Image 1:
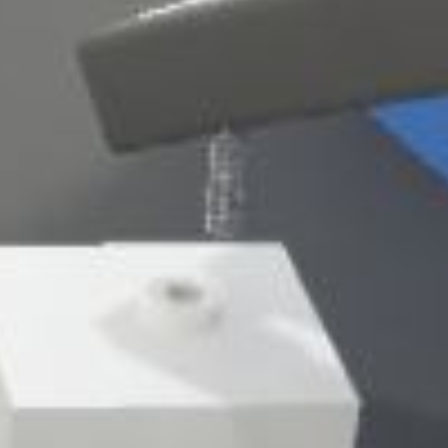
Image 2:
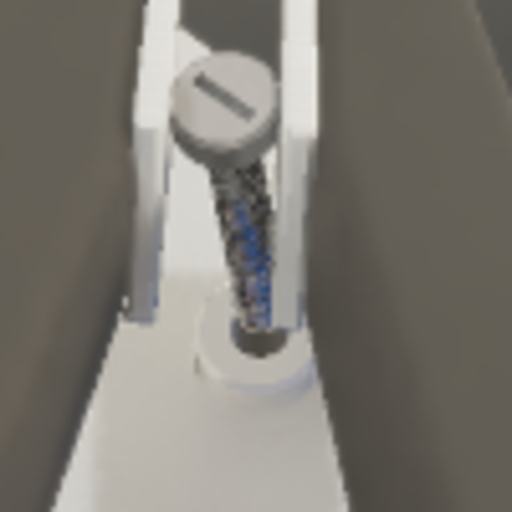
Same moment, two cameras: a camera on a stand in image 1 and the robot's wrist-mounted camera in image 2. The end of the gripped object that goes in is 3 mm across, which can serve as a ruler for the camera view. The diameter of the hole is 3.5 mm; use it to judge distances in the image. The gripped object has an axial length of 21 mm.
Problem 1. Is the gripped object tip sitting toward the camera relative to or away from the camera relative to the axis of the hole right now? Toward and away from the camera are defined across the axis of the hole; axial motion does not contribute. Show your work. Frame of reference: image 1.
Image 1: tip at [222, 227], hole at [182, 293]
Image 2: tip at [262, 310], hole at [259, 330]
Let g be the gap along the axis, d the offset away from image 1's camera, and s the offset to the right in image 1
s ≈ 2.8 mm
In image 1 it looks 6.4 mm out along the axis: 0.87 g + 0.49 d = 6.4
In image 2 it looks 0.1 mm across the axis (right is positive): 0.83 d + 0.55 s = 0.1
Solving: g = 8.3 mm, d = -1.7 mm
So: toward
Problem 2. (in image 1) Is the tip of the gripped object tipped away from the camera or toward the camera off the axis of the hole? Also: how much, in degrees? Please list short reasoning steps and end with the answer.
Tip at [222, 227]
10 mm back along its center line: [228, 133]
If it were straight, that would be at [235, 129]
The difference has a component of 4.3 px toward the camera
At about 5.05 px/mm, that's 4.3 / 5.05 = 0.9 mm
Its back end leans asin(0.9 / 10) = 5° that way, so its tip points away from the camera
So: away, 5°
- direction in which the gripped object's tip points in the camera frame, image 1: [0.02, 0.85, 0.53]
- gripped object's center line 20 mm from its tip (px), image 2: [226, 112]
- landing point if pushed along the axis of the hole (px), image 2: [260, 383]
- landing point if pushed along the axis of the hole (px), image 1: [212, 306]
